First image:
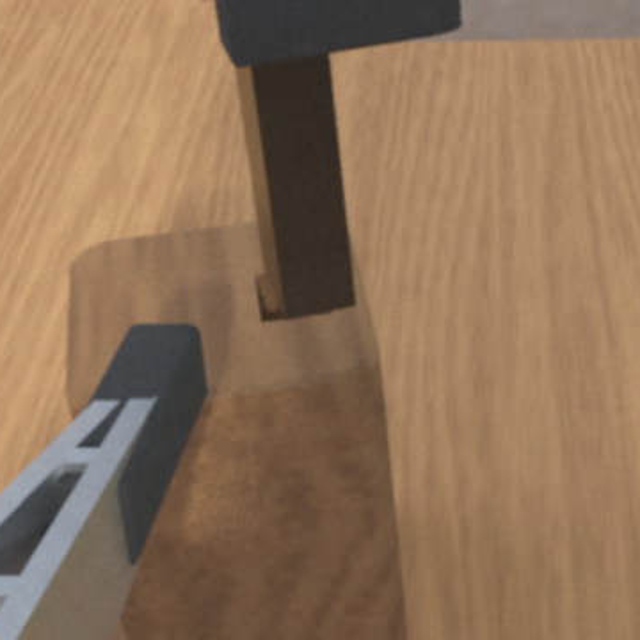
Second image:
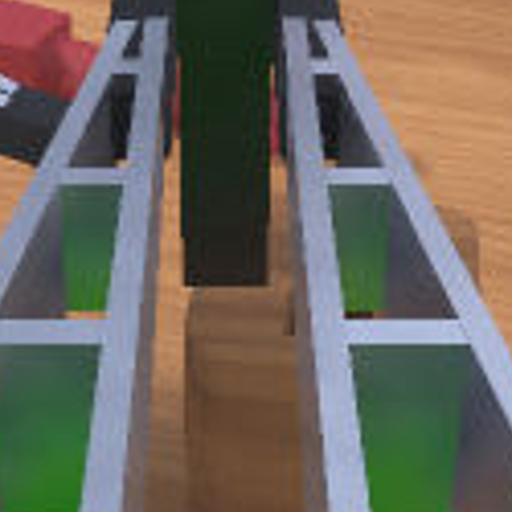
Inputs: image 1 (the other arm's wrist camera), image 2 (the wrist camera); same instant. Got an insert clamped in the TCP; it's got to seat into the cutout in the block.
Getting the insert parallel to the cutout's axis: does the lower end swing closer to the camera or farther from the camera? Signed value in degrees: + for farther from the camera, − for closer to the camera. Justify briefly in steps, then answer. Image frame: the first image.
Lower end at (309, 289)
20 mm back along its center line: (291, 145)
If it were straight, that would be at (291, 145)
The difference has a component of 0.0 px closer to the camera
At about 3.83 px/mm, that's 0.0 / 3.83 = 0.0 mm
Its rear end leans asin(0.0 / 20) = 0° that way
Answer: 0
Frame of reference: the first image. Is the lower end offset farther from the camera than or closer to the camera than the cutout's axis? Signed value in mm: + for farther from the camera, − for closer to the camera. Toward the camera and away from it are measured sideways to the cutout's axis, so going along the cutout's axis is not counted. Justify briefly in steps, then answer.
The first image: lower end at (309, 289), cutout at (292, 293)
The second image: lower end at (225, 265), cutout at (329, 316)
Let g be the gap along the axis, d the offset away from the first image's camera, and s the offset to the right in the first image
s ≈ 2.3 mm
In the first image it looks 0.3 mm out along the axis: 0.85 g + 0.52 d = 0.3
In the second image it looks -15.0 mm across the axis (right is positive): 1.0 d - 0.06 s = -15.0
Solving: g = 9.4 mm, d = -14.9 mm
Answer: -14.9
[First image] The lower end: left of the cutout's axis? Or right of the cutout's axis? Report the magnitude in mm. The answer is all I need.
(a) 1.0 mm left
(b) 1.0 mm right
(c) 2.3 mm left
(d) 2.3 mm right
d
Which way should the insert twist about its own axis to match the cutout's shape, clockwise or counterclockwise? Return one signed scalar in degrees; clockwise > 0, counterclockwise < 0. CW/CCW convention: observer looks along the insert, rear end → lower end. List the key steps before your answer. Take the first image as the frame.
Across its lower end, its midline runs from (275, 296) to (344, 282)
Matched to the cutout, that would run from (274, 294) to (345, 284)
So it's rolled about 8° counterclockwise
Answer: 8
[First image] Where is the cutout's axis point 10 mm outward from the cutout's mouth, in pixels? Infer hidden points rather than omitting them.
(283, 229)
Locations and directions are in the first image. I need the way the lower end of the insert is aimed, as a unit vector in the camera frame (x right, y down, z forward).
[0.01, 0.81, 0.59]
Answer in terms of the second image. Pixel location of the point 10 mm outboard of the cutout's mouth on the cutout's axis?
(331, 262)
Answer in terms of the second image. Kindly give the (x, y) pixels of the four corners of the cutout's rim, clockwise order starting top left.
(289, 291), (373, 298), (370, 343), (283, 335)
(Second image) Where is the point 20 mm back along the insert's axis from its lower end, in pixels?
(225, 149)
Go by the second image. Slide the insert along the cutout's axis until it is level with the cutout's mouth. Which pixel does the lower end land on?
(225, 315)
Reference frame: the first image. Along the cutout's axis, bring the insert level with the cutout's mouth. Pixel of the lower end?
(317, 351)
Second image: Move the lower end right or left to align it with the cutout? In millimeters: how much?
15.1 mm right
